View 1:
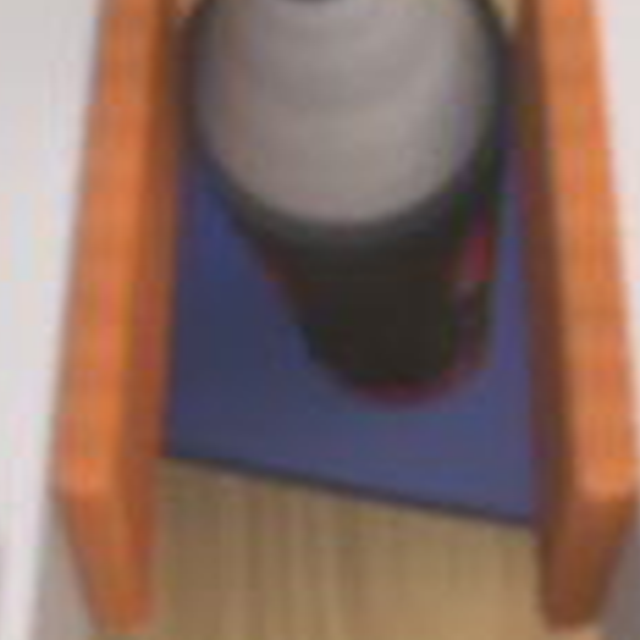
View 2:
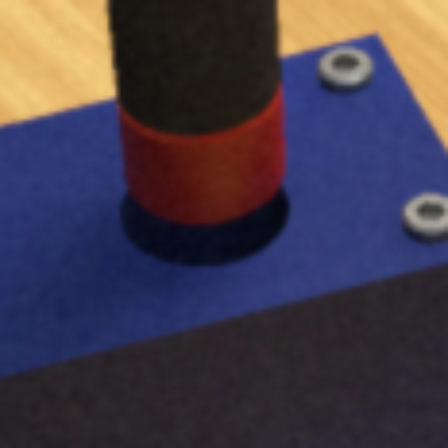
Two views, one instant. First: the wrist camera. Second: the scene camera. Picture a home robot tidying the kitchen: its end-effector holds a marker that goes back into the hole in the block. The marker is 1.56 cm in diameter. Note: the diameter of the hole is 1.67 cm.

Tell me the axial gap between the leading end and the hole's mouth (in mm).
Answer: 4 mm

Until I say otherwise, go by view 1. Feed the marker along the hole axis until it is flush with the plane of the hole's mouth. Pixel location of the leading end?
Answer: (397, 322)

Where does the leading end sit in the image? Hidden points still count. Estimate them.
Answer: (398, 316)

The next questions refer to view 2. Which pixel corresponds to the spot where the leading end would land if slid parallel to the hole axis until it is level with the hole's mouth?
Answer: (206, 211)

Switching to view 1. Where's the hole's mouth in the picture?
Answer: (396, 319)

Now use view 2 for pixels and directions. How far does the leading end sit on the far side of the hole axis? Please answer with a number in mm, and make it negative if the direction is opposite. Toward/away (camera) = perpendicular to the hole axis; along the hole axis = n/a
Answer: 0

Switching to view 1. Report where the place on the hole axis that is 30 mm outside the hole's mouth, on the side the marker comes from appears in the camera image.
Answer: (399, 271)

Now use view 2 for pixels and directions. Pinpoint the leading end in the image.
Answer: (205, 176)

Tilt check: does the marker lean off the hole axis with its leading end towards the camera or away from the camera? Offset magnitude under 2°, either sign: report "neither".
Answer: neither

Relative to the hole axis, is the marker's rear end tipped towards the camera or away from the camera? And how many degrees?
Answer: towards, 0.9°

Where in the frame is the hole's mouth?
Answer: (204, 209)

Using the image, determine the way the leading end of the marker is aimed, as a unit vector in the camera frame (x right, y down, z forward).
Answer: [0.10, 0.58, 0.81]

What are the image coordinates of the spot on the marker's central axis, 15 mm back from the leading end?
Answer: (195, 49)
